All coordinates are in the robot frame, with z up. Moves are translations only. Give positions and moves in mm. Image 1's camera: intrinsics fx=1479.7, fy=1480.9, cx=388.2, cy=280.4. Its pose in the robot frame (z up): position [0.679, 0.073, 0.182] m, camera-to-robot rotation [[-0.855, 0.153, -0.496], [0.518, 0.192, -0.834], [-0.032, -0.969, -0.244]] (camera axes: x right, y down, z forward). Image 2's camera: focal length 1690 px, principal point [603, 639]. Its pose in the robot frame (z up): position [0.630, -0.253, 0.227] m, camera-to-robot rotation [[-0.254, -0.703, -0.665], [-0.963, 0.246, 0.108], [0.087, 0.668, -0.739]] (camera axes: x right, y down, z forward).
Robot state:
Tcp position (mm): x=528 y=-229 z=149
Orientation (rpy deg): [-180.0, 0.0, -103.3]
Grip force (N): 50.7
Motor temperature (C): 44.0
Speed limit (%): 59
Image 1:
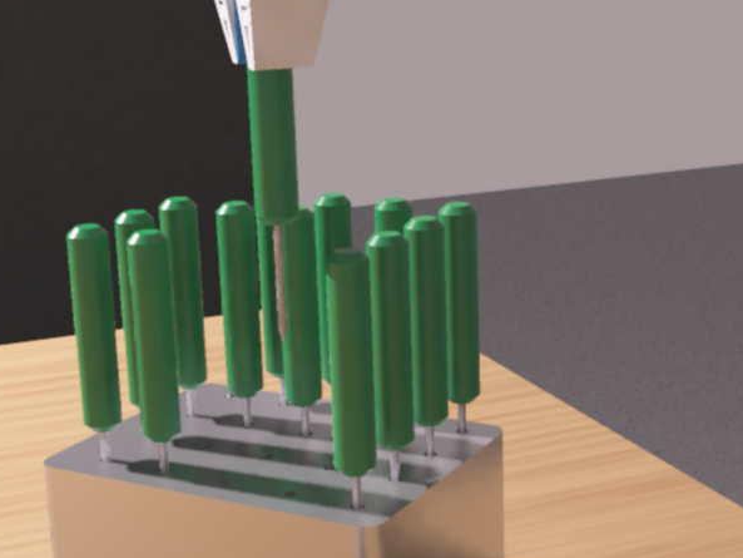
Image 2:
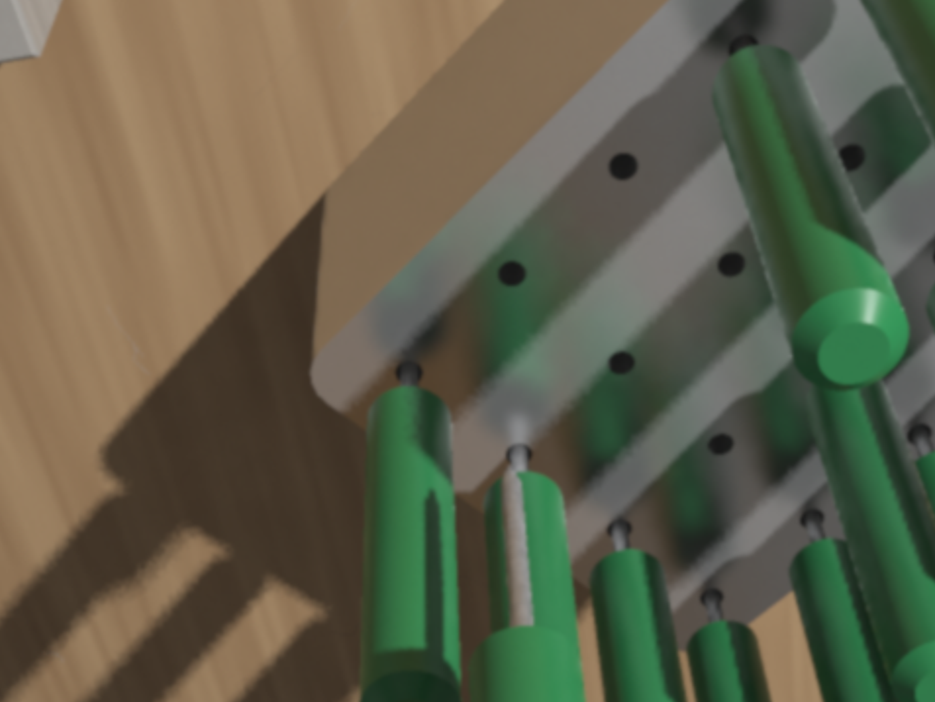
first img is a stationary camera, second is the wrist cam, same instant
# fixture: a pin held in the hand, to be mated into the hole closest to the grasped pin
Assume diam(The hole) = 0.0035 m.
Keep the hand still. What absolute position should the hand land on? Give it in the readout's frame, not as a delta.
x=528 y=-229 z=149
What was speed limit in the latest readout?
59%
